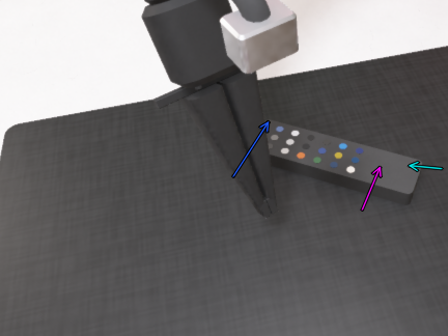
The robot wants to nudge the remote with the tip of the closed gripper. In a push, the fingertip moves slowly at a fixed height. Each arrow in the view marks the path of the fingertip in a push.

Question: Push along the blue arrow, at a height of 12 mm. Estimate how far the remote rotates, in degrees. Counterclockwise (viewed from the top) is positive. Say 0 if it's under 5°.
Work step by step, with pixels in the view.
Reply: The push goes from (233, 176) to (268, 122).
In the view, it goes mostly up.
The center of mass is at (334, 160).
The push's line passes left of the center of mass.
Pushing up, left of the center of mass, turns it clockwise.
Answer: -24
